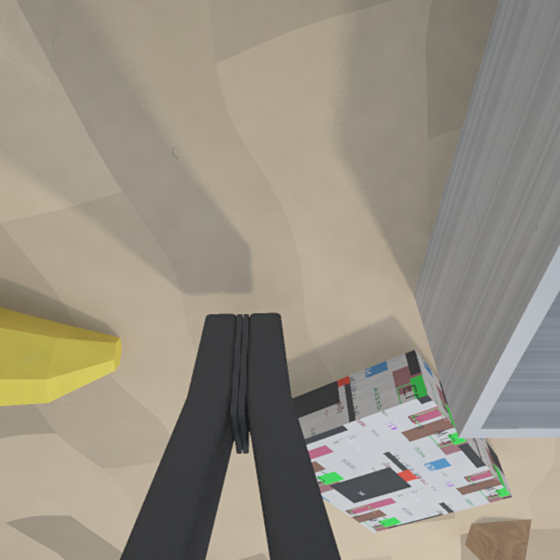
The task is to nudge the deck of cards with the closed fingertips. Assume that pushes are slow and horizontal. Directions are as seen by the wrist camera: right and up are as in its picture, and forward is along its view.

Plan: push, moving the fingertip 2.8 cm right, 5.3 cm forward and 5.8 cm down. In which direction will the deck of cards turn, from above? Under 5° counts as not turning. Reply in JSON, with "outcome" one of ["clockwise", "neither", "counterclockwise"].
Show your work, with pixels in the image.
The push goes from (245, 335) to (324, 464).
In the image, it goes mostly down.
The center of mass is at (391, 455). Projected to the push's height, it's at (393, 465).
The push's line passes left of the center of mass.
Pushing down, left of the center of mass, turns it counterclockwise.
Answer: {"outcome": "counterclockwise"}

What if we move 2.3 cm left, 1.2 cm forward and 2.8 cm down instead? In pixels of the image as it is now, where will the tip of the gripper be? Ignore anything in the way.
(175, 420)

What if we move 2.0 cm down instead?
(245, 403)
